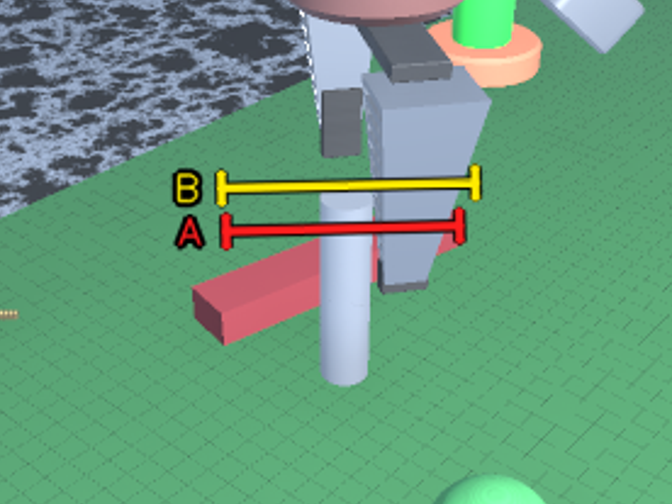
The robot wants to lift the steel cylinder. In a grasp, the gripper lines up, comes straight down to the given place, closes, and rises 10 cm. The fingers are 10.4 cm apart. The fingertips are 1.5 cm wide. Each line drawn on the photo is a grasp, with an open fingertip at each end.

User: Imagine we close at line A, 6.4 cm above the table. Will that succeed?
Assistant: No
